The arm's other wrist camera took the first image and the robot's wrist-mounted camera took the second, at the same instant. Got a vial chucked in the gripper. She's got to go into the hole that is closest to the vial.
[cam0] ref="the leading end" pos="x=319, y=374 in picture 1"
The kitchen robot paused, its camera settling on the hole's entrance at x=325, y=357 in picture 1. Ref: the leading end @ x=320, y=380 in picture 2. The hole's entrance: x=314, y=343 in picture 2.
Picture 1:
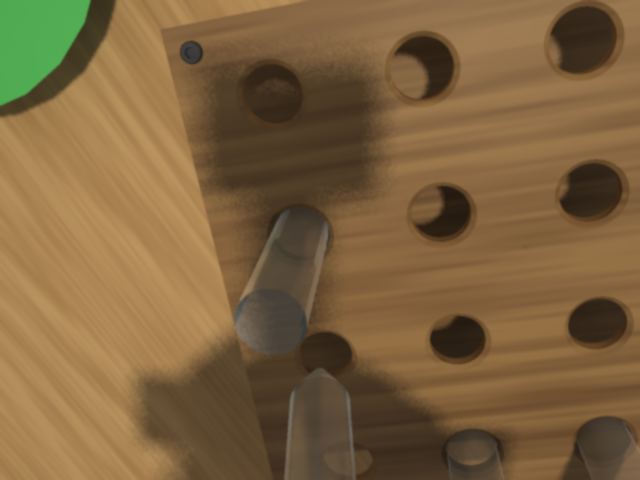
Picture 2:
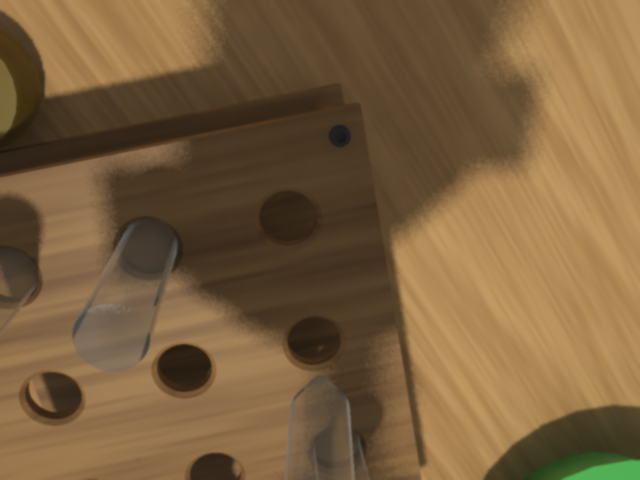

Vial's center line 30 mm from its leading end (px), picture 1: x=319, y=463
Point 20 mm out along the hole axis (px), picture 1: x=317, y=406
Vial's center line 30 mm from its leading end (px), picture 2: x=320, y=471
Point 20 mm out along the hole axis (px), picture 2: x=322, y=389
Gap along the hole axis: 11.9 mm
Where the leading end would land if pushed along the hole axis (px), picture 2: x=315, y=354
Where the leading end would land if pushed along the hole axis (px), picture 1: x=324, y=347

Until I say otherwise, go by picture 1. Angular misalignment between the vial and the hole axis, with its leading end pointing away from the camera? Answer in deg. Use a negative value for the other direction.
1.2

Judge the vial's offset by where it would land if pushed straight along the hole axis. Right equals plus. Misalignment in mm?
-0.6 mm

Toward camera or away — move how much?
2.9 mm away from the camera.

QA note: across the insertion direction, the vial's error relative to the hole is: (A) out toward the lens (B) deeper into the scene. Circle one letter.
A

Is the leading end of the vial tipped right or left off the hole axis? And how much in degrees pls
Left, 5.2 deg

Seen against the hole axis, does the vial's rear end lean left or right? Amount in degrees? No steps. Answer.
Right, 5.2 deg
